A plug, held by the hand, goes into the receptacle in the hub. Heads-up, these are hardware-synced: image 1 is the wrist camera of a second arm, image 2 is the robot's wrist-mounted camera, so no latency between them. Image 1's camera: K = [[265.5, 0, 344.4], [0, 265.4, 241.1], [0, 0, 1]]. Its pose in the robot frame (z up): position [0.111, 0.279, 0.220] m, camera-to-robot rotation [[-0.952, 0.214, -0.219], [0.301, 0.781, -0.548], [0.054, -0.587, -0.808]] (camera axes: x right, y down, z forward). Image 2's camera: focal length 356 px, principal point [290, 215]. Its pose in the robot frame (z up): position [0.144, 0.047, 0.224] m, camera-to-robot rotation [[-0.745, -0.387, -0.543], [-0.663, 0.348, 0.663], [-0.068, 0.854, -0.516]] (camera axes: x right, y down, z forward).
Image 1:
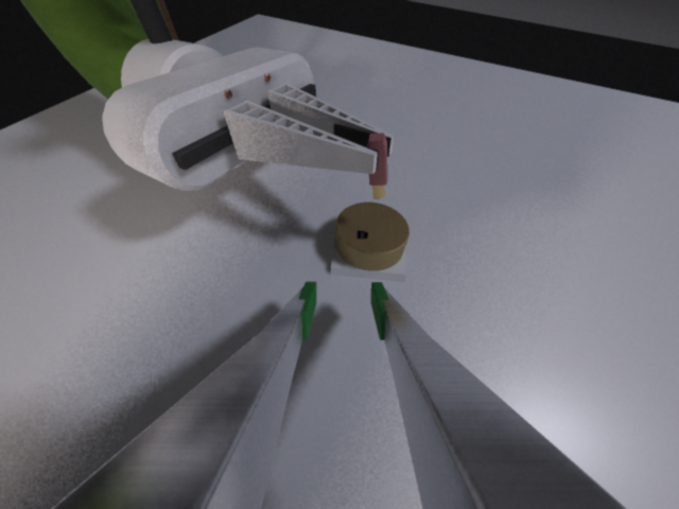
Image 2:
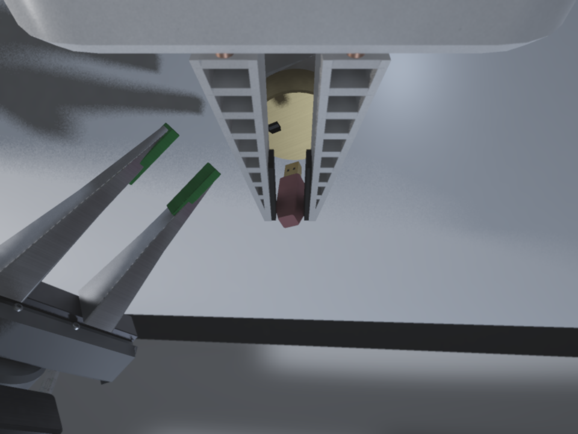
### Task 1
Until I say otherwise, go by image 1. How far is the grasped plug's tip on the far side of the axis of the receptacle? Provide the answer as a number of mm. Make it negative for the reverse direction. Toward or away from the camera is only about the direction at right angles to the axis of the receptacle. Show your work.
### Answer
Image 1: tip at [379, 195], receptacle at [362, 234]
Image 2: tip at [294, 167], receptacle at [273, 128]
Let g be the gap along the axis, d the offset away from image 1's camera, and s the offset to the right in image 1
s ≈ 6.3 mm
In image 1 it looks 27.2 mm out along the axis: 0.7 g + 0.72 d - 0.02 s = 27.2
In image 2 it looks 21.3 mm out along the axis: 0.67 g - 0.27 d + 0.69 s = 21.3
Solving: g = 29.2 mm, d = 9.6 mm
Final answer: +9.6
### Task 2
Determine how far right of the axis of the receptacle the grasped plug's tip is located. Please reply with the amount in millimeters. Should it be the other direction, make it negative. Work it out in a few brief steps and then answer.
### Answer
Tip at [379, 195], receptacle at [362, 234]
Gap along the axis ≈ 29.1 mm
Pushed straight in, it lands at [372, 227]
Its miss has a component of 8.8 px right
Scale that way ≈ 1.39 px/mm
Offset = 8.8 / 1.39 = 6.3 mm
Final answer: +6.3
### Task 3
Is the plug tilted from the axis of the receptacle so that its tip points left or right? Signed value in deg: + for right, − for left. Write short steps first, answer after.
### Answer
Tip at [379, 195]
30 mm back along its center line: [377, 153]
If it were straight, that would be at [387, 153]
The difference has a component of 9.6 px left
At about 1.77 px/mm, that's 9.6 / 1.77 = 5.4 mm
Its back end leans asin(5.4 / 30) = 10° that way, so its tip points right
Final answer: +10
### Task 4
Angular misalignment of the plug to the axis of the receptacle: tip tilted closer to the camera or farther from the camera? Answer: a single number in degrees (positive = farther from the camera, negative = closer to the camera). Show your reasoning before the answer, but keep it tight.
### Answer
Tip at [379, 195]
30 mm back along its center line: [377, 153]
If it were straight, that would be at [387, 153]
The difference has a component of 1.3 px closer to the camera
At about 0.9 px/mm, that's 1.3 / 0.9 = 1.4 mm
Its back end leans asin(1.4 / 30) = 3° that way, so its tip points farther from the camera
Final answer: +3
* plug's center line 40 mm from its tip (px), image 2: [288, 221]
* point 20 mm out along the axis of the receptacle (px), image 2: [273, 152]
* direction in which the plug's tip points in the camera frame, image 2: [0.08, -0.73, 0.68]
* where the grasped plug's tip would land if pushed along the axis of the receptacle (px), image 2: [292, 130]
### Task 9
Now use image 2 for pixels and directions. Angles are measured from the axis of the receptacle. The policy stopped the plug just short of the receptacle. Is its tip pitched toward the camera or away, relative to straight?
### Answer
Its tip is pitched away from the camera.
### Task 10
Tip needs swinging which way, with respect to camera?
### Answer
Toward the camera.
